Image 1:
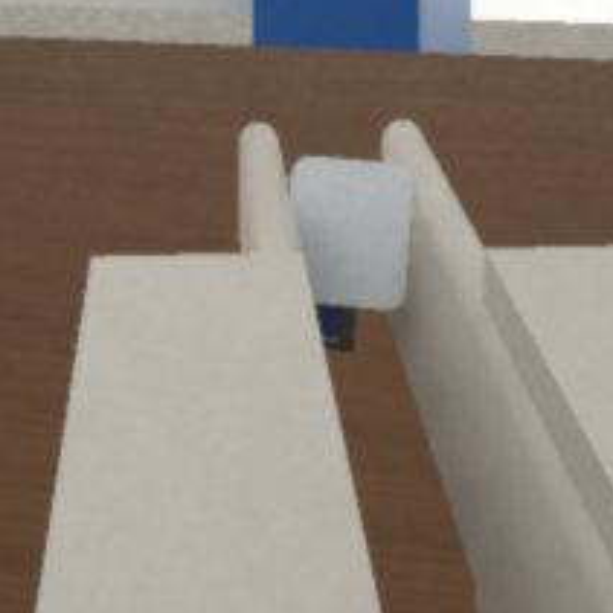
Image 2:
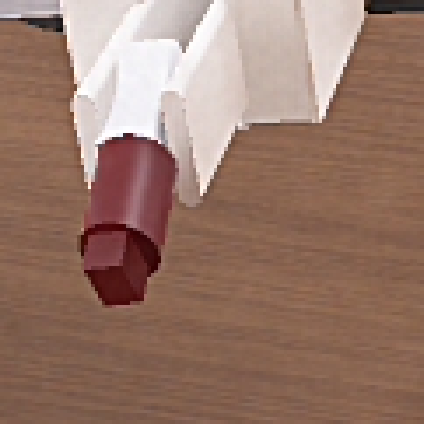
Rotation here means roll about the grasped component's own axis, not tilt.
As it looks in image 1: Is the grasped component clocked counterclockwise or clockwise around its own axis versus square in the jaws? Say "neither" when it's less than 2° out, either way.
clockwise

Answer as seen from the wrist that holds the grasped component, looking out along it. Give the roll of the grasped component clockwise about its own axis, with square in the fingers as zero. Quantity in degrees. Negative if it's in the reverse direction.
6
